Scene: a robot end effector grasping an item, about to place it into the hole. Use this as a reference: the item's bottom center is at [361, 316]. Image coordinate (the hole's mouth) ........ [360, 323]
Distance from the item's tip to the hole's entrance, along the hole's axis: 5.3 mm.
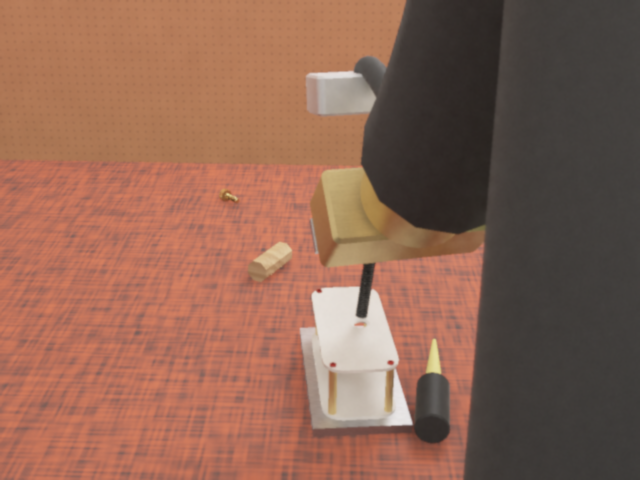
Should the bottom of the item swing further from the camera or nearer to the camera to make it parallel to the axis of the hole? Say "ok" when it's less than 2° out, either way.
further

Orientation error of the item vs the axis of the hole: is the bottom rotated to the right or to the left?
left
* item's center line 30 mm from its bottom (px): [368, 271]
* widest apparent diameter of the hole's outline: 13 px
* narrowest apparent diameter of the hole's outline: 7 px
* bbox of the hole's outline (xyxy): [353, 319, 367, 326]
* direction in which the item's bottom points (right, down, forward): [-0.13, 0.94, 0.31]
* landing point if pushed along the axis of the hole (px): [360, 323]
